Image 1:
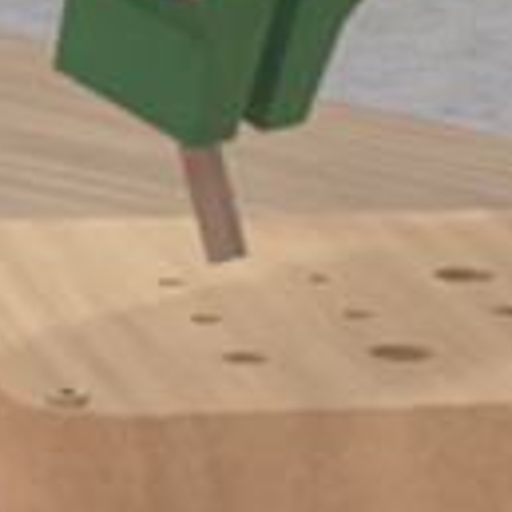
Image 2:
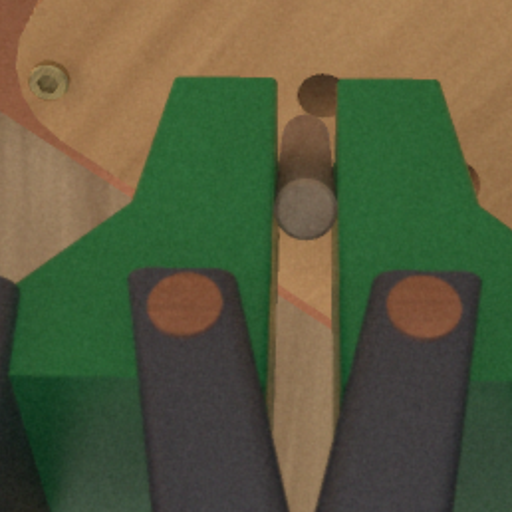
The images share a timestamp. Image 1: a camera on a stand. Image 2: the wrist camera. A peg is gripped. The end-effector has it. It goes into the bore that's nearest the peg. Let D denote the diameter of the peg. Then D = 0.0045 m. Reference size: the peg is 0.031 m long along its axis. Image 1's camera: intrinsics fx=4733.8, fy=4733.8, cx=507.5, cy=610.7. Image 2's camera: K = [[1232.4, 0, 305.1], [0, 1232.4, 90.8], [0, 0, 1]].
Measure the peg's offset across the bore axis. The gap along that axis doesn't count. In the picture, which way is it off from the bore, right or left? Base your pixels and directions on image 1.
left
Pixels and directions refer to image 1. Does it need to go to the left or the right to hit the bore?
right
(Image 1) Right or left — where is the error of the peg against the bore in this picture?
Left
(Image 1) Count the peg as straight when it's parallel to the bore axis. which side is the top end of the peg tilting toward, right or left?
left
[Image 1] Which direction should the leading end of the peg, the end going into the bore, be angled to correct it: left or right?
left
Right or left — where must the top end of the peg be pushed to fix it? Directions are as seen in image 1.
It must be pushed to the right.
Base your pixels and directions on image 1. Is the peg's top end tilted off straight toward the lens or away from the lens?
Away from the lens, 13 degrees.
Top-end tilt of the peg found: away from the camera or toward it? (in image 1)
The top end is tilted 13° away from the camera.
